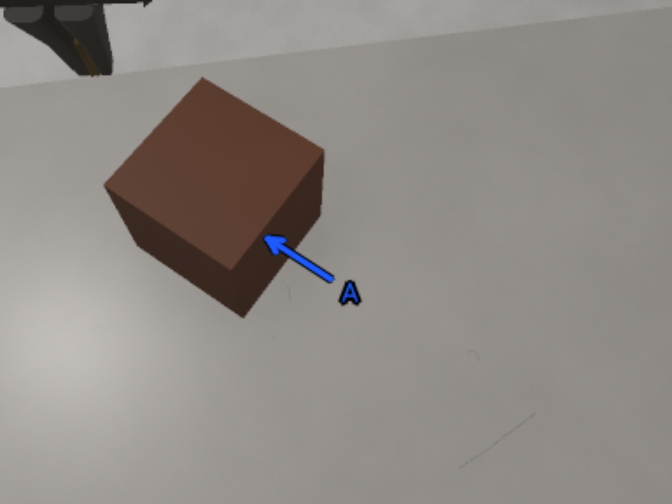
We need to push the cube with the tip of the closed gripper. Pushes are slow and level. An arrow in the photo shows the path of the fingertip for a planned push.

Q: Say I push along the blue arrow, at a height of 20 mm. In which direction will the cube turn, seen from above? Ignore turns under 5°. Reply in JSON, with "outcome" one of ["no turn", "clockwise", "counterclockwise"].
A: {"outcome": "no turn"}
